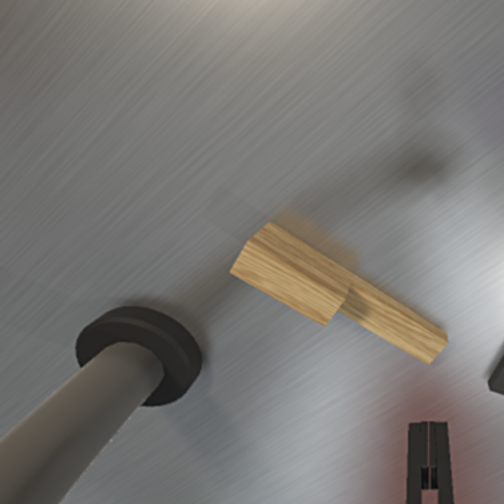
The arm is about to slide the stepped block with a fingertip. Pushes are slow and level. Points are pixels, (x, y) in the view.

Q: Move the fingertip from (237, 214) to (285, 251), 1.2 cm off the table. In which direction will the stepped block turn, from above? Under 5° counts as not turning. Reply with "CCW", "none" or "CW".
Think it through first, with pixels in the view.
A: In the view, it goes mostly right.
The center of mass is at (328, 289).
The push's line passes through the center of mass.
Pushing right, through the center of mass, slides it with almost no turn.
Answer: none
